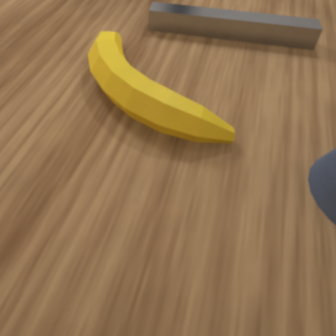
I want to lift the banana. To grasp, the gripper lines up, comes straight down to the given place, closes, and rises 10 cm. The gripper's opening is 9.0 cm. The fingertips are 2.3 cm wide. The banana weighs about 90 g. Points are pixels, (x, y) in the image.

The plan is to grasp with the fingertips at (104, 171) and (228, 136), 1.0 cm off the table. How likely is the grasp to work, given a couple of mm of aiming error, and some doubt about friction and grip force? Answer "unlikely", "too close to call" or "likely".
unlikely
